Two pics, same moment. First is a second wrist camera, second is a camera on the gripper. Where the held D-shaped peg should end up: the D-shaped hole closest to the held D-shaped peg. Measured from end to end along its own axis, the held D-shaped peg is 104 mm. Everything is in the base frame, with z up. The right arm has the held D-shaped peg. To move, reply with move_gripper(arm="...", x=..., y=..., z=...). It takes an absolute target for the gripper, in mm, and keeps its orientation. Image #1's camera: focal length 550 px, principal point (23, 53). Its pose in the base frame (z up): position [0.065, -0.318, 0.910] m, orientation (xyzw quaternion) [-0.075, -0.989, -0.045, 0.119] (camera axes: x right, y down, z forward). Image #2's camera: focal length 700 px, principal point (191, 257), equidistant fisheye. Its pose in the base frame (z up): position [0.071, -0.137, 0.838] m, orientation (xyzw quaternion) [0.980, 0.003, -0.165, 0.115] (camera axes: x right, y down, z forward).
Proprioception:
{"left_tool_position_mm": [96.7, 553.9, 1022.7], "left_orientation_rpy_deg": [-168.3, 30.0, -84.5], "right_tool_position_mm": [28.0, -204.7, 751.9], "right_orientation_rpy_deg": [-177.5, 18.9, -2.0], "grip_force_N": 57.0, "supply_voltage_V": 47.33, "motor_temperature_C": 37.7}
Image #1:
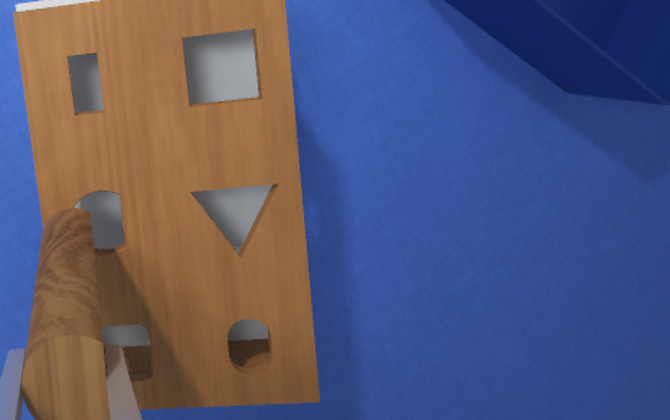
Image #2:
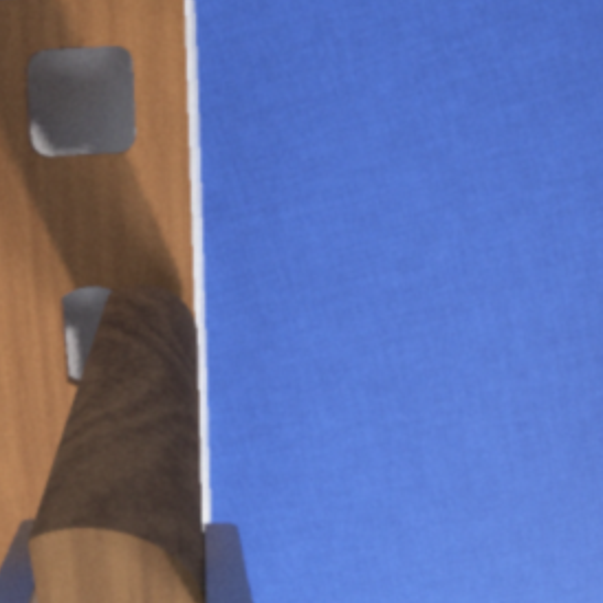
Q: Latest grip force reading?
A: 57.0 N

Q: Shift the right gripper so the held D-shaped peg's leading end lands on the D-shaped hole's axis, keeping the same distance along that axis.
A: move_gripper(arm="right", x=14.6, y=-208.1, z=757.0)

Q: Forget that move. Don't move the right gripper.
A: move_gripper(arm="right", x=28.0, y=-204.7, z=751.9)
